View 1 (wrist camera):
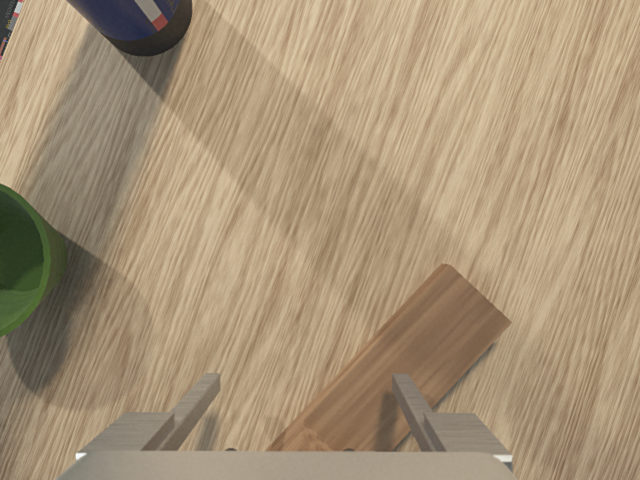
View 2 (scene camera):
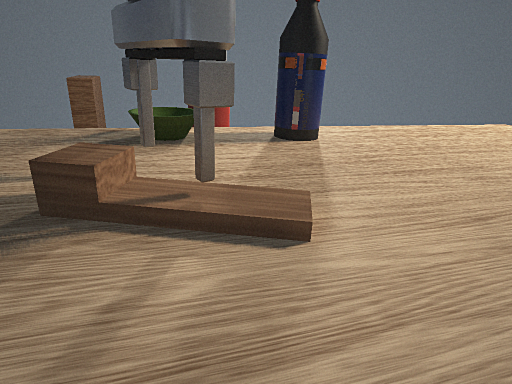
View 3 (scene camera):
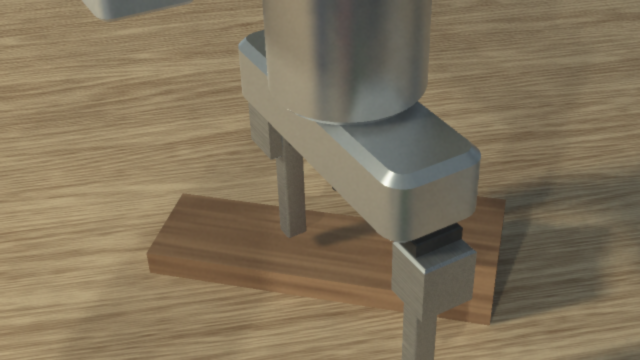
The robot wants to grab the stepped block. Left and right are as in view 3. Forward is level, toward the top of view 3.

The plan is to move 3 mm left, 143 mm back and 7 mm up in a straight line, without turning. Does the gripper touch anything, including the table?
Yes
